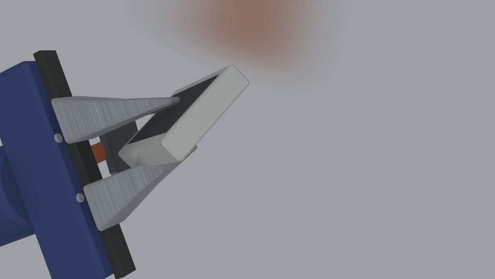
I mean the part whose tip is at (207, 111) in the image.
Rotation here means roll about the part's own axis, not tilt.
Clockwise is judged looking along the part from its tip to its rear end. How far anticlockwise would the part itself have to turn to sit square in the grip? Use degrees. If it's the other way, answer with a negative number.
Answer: -28
